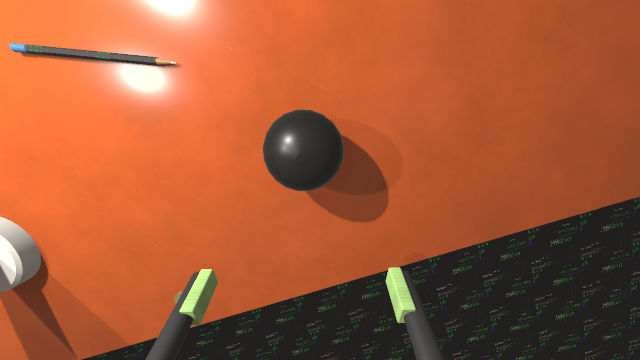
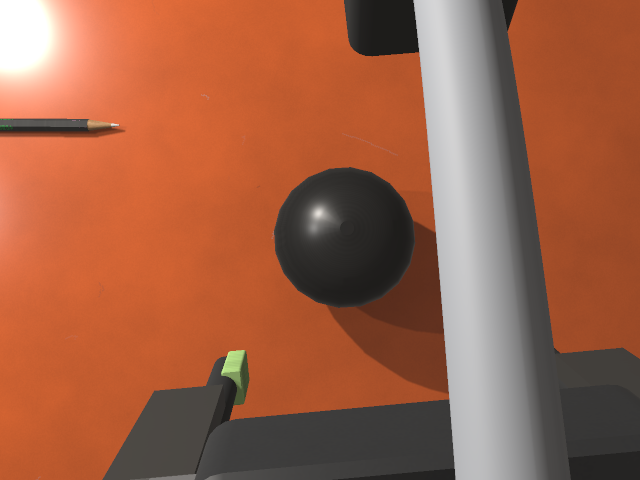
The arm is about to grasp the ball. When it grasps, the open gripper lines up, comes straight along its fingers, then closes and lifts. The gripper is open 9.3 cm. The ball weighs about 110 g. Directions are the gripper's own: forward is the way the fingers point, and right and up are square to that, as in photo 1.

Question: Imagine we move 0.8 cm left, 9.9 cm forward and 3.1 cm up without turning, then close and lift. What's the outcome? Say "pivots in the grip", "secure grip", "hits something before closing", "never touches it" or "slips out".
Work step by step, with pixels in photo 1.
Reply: Open fingertips: (243, 150) and (352, 150)
Their height above the table: 4.0 cm
Way in: clear.
The fingers overlap it by 3.0 cm from their tips.
Width at the pads: 6.8 cm
Once gripped, the pads press on it about 10° from head-on.
Weight: about 110 g
Center of mass: (303, 151)
The pads can hold that.
Answer: secure grip

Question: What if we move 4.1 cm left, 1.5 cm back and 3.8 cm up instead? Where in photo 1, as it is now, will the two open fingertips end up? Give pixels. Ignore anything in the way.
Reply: (77, 248) and (309, 247)

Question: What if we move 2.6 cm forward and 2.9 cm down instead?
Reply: (240, 270) and (371, 268)

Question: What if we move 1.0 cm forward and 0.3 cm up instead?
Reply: (221, 256) and (383, 255)

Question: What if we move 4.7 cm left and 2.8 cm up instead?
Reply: (103, 238) and (297, 237)

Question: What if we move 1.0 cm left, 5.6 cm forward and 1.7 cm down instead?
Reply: (236, 227) and (352, 226)

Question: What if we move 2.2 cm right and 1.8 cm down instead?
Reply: (261, 295) and (420, 293)

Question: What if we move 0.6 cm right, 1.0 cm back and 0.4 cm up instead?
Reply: (219, 288) and (405, 286)
